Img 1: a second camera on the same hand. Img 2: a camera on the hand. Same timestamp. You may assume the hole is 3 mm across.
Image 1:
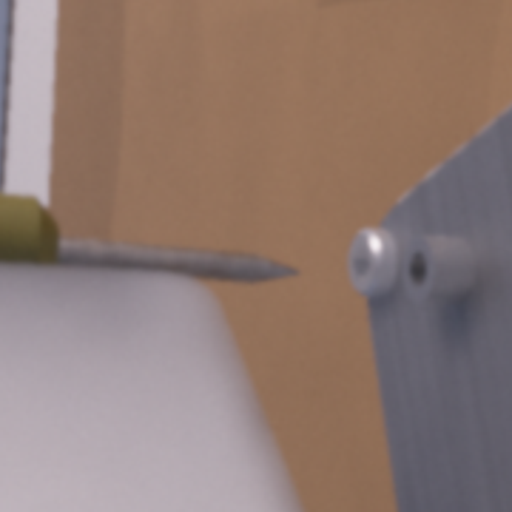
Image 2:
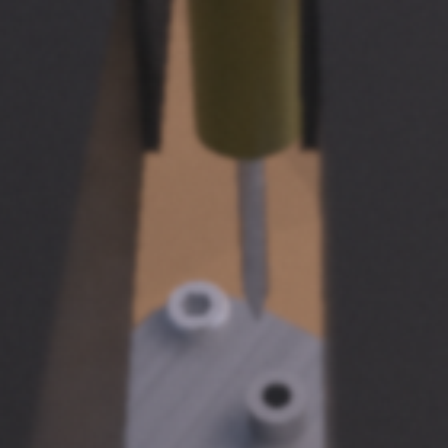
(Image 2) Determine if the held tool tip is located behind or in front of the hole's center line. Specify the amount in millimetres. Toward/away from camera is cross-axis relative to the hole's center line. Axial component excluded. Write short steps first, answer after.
Image 2: tip at (257, 320), hole at (276, 395)
Image 1: tip at (299, 272), hole at (418, 269)
Let g be the gap along the axis, d the offset away from image 2's camera, and s the offset to the right in image 2
s ≈ -1.6 mm
In image 2 it looks 6.5 mm out along the axis: 0.59 g + 0.81 d + 0.01 s = 6.5
In image 1 it looks 9.4 mm out along the axis: 0.9 g + 0.37 d - 0.25 s = 9.4
Solving: g = 9.6 mm, d = 1.1 mm
So: behind, 1.1 mm
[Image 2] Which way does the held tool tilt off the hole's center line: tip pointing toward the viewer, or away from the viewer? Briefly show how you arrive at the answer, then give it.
If it were straight, the held tool would be seen about 38° from end-on
It's seen about 44° from end-on
Its rear end leans 44 - 38 = 6° away from the viewer, so its tip points toward the viewer
So: toward
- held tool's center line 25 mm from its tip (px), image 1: (8, 247)
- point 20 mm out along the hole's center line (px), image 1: (188, 260)
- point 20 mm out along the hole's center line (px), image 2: (272, 253)
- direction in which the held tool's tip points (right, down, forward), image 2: [0.02, 0.88, 0.48]
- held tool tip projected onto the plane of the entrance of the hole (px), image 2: (259, 386)
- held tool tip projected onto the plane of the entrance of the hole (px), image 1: (408, 276)
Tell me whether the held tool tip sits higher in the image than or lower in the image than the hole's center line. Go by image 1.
lower
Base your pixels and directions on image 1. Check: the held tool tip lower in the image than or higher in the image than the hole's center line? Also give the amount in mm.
lower, 0.7 mm
